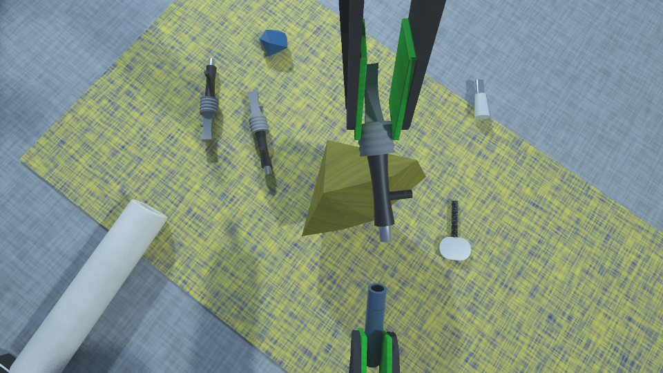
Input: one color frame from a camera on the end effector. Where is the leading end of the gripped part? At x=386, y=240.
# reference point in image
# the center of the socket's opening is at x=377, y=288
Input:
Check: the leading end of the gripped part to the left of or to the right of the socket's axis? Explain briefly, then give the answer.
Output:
Tip at x=386, y=240, socket at x=377, y=288
Gap along the axis ≈ 24.2 mm
Pushed straight in, it lands at x=381, y=288
Its miss has a component of 4.5 px to the right
Scale that way ≈ 2.18 px/mm
Offset = 4.5 / 2.18 = 2.1 mm
Answer: right
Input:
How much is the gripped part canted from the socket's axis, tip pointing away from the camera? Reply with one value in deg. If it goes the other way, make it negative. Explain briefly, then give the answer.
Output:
If it were straight, the gripped part would be seen about 66° from end-on
It's seen about 74° from end-on
Its rear end leans 74 - 66 = 8° further from the camera, so its tip points nearer to the camera
Answer: -8
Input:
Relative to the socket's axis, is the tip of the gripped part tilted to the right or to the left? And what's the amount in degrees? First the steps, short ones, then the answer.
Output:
Tip at x=386, y=240
50 mm back along its center line: x=374, y=127
If it were straight, that would be at x=396, y=127
The difference has a component of 22.0 px to the left
At about 2.41 px/mm, that's 22.0 / 2.41 = 9.1 mm
Its rear end leans asin(9.1 / 50) = 10° that way, so its tip points to the right
Answer: 10° right
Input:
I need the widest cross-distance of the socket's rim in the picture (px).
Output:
13
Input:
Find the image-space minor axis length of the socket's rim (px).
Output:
7
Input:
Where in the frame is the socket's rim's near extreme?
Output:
x=377, y=291
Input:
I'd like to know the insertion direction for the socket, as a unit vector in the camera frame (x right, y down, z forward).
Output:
[-0.04, 0.96, 0.27]
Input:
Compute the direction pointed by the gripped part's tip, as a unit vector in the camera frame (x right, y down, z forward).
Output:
[0.12, 0.99, 0.11]
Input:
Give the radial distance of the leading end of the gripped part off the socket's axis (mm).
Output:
2.1
